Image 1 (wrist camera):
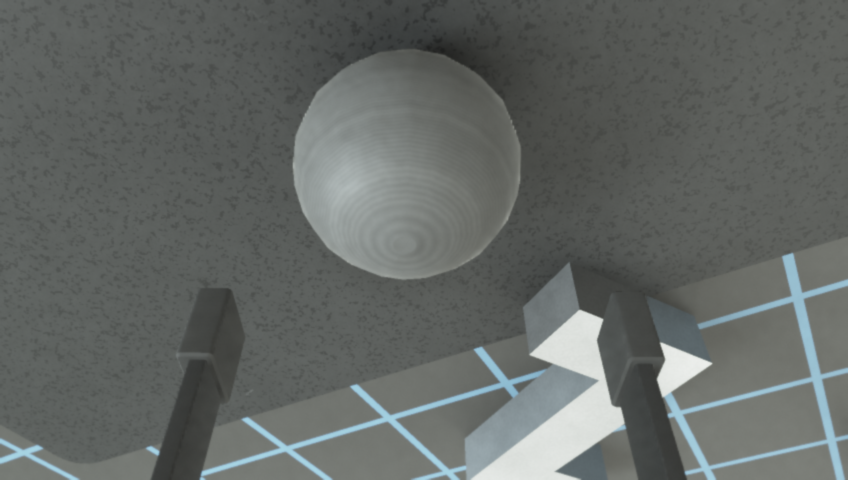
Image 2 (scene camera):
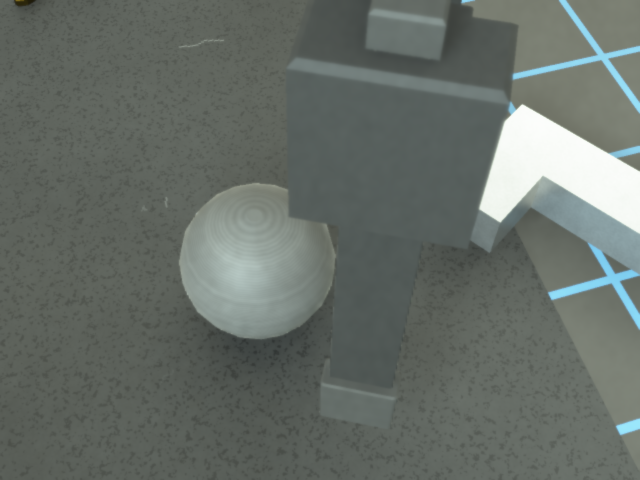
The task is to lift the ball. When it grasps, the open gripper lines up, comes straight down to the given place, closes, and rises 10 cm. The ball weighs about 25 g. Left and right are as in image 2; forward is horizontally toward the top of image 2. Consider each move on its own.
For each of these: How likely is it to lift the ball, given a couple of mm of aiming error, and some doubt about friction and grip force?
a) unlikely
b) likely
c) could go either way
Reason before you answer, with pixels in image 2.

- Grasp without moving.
Open fingertips: [359, 395] and [407, 149]
Their height above the table: 29 mm
Way in: clear.
Between the pads: nothing. They close 8 mm to the side of it.
Answer: a

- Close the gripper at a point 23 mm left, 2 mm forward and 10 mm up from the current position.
Open fingertips: [261, 369] and [329, 120]
Their height above the table: 39 mm
Way in: clear.
The fingers overlap it by 3 mm from their tips.
They meet a corner or a slope.
That's too steep for friction to hold.
Answer: a

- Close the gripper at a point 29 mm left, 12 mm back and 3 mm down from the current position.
Open fingertips: [239, 446] and [310, 186]
Their height above the table: 26 mm
Way in: clear.
The fingers overlap it by 17 mm from their tips.
Width at the pads: 40 mm
Once gripped, the pads press on it about 15° from head-on.
Weight: about 25 g
Center of mass: [257, 261], 9 mm horizontally from the middle of where it's gripped
The pads can hold that.
Answer: b

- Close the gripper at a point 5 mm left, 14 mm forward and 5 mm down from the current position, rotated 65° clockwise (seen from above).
Open fingertips: [225, 252] and [497, 202]
Their height above the table: 24 mm
Way in: a finger hits the ball at [221, 230].
Answer: a

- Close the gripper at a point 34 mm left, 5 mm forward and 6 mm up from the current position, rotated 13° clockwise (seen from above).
Open fingertips: [183, 350] and [322, 127]
Their height above the table: 35 mm
Way in: clear.
The fingers overlap it by 8 mm from their tips.
They meet a corner or a slope.
That's too steep for friction to hold.
Answer: a

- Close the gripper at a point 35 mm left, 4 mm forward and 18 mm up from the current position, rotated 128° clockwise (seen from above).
Open fingertips: [165, 117] and [360, 314]
Their height above the table: 47 mm
Way in: clear.
Between the pads: nothing. They close 4 mm short of it.
Answer: a

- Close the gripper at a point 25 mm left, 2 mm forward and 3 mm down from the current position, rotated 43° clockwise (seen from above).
Open fingertips: [162, 333] and [406, 195]
Their height above the table: 26 mm
Way in: clear.
The fingers overlap it by 17 mm from their tips.
Width at the pads: 41 mm
Once gripped, the pads press on it about 10° from head-on.
Weight: about 25 g
Center of mass: [257, 261], 7 mm horizontally from the middle of where it's gripped
The pads can hold that.
Answer: b

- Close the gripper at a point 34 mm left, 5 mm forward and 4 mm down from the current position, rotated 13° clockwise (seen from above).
Open fingertips: [188, 371] and [323, 151]
Their height above the table: 25 mm
Way in: clear.
The fingers overlap it by 18 mm from their tips.
Width at the pads: 40 mm
Once gripped, the pads press on it about 10° from head-on.
Weight: about 25 g
Center of mass: [257, 261], 1 mm horizontally from the middle of where it's gripped
The pads can hold that.
Answer: b
